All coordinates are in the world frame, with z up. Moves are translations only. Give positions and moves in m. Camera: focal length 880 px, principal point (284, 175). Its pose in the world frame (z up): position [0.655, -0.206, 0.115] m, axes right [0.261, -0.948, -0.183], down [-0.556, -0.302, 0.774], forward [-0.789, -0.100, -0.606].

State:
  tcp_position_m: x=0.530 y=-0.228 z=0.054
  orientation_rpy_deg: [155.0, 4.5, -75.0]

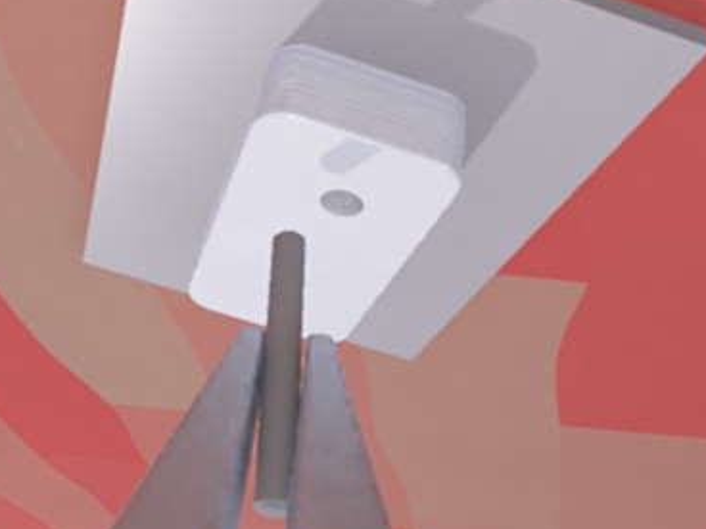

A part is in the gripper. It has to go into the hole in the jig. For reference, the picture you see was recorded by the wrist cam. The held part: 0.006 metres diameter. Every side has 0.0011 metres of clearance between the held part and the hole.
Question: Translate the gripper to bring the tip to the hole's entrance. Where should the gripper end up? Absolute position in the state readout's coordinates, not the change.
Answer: x=0.531 y=-0.236 z=0.044
